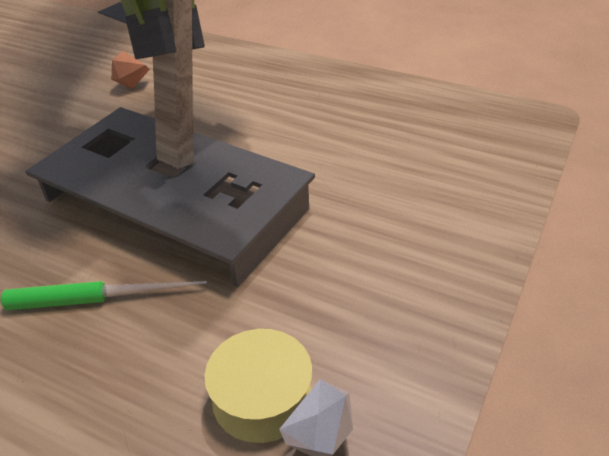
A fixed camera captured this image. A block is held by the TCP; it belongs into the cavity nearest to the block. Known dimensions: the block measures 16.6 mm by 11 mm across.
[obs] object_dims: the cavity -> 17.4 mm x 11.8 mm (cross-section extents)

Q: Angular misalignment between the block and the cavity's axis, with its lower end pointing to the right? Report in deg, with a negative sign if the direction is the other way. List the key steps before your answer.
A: Lower end at (175, 162)
50 mm back along its center line: (172, 65)
If it were straight, that would be at (156, 75)
The difference has a component of 18.5 px to the right
At about 2.14 px/mm, that's 18.5 / 2.14 = 8.6 mm
Its tail end leans asin(8.6 / 50) = 10° that way, so its lower end points to the left
Final answer: -10

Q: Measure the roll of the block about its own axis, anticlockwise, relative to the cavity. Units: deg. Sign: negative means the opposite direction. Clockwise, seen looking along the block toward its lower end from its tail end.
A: -8

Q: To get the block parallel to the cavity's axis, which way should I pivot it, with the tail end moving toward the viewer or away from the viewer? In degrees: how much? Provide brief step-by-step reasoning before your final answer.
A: If it were straight, the block would be seen about 55° from end-on
It's seen about 68° from end-on
Its tail end leans 68 - 55 = 13° away from the viewer, so its lower end points toward the viewer
Final answer: toward, 13°
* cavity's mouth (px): (167, 165)
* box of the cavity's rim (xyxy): [147, 154, 187, 176]
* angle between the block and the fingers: 18°
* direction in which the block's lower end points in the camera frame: [-0.07, 0.88, 0.47]
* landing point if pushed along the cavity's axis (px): (175, 165)
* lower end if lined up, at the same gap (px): (166, 162)
